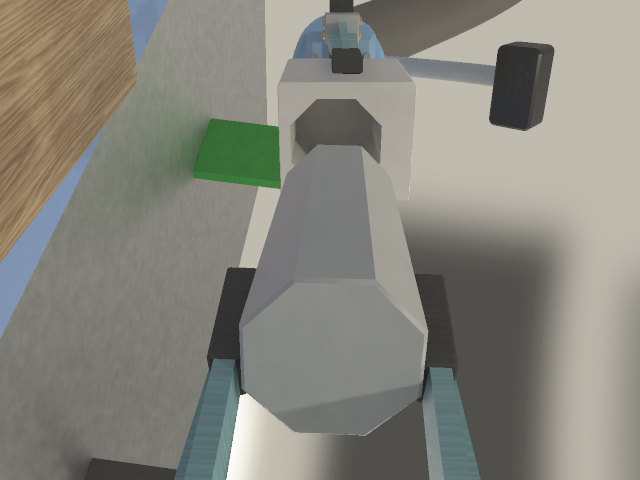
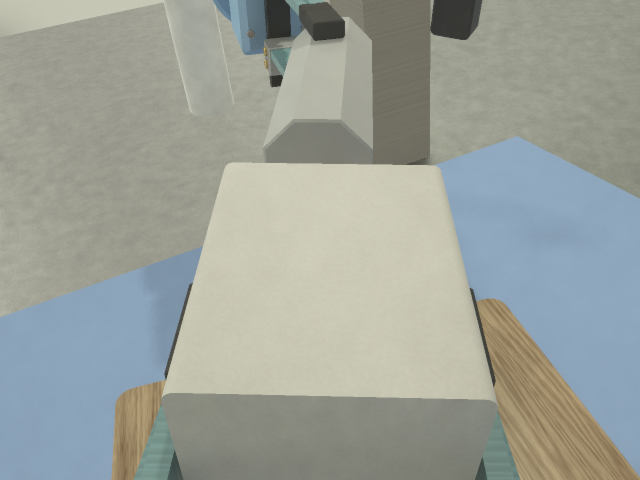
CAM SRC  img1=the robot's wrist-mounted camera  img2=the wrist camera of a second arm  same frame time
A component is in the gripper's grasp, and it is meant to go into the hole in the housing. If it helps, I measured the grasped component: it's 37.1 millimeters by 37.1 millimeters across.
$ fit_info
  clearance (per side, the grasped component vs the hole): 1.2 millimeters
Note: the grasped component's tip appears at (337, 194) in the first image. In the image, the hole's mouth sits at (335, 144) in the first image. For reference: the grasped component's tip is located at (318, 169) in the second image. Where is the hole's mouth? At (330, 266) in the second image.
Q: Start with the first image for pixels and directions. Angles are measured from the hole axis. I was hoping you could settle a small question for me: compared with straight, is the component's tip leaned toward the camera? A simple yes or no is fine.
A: No
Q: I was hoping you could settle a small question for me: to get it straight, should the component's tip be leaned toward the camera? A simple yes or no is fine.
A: Yes
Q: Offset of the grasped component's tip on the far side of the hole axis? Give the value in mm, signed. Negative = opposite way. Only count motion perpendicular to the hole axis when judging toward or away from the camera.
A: 4.7
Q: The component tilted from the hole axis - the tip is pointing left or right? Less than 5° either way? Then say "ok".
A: ok
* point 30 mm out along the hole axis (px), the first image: (336, 165)
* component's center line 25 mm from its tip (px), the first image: (336, 218)
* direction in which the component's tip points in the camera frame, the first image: [0.04, -0.39, 0.92]
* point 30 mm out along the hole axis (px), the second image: (331, 203)
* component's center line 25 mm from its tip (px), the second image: (322, 135)
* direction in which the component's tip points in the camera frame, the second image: [-0.07, 0.61, -0.79]
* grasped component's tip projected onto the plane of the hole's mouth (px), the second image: (313, 265)
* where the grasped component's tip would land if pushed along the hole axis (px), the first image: (335, 154)
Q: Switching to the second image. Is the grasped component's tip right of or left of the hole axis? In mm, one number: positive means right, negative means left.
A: -4.7
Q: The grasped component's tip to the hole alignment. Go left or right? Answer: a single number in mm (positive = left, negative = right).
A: -4.7
